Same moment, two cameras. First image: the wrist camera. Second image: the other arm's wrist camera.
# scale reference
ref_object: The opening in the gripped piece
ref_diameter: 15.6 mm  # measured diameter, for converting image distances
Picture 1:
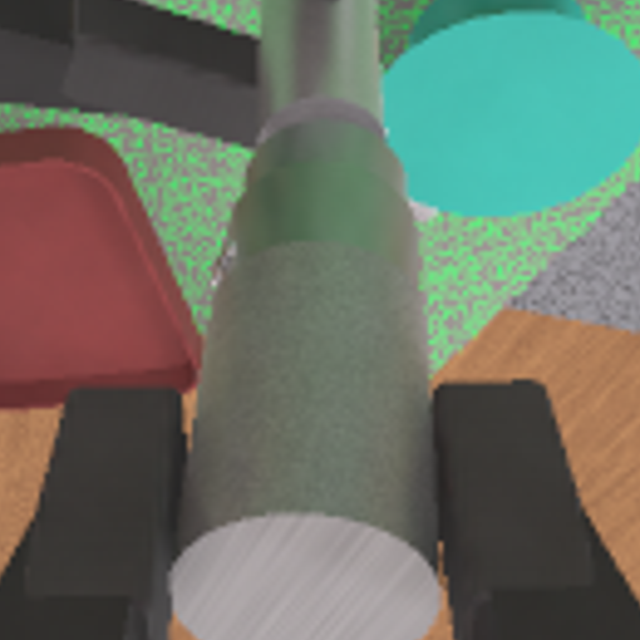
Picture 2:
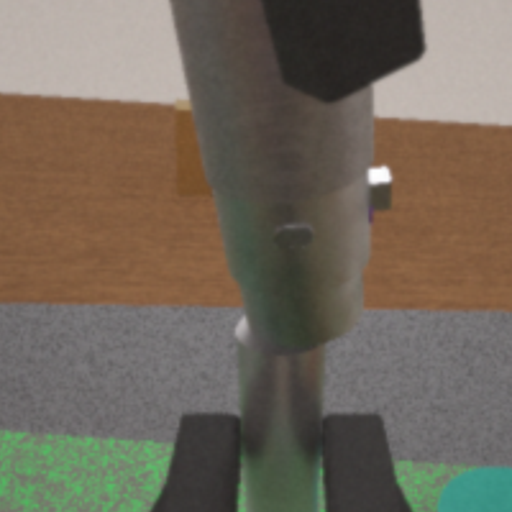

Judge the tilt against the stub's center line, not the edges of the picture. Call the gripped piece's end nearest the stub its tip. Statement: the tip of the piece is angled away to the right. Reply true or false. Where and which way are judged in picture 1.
true
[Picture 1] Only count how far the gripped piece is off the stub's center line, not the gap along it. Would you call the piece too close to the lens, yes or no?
No
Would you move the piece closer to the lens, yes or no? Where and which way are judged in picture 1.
Yes
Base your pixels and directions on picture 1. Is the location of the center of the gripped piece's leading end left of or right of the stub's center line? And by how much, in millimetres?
0 mm
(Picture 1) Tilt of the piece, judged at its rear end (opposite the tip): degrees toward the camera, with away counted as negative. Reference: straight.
9°
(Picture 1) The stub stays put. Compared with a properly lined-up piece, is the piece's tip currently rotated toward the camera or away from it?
The tip is rotated 9° away from the camera.
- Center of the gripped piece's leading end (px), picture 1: [325, 188]
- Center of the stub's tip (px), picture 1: [322, 147]
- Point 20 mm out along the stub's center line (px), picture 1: [325, 281]
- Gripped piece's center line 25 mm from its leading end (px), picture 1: [317, 336]
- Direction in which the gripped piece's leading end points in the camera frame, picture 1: [0.03, -0.71, 0.71]
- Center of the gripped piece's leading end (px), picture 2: [304, 310]
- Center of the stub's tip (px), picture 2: [281, 329]
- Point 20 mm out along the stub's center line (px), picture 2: [281, 203]
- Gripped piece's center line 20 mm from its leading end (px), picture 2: [291, 189]
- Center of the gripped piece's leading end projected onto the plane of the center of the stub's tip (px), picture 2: [303, 323]
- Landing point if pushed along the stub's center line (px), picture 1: [325, 174]
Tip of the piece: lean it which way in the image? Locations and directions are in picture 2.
Left
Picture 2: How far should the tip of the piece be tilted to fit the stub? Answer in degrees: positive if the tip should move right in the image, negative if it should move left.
-6°
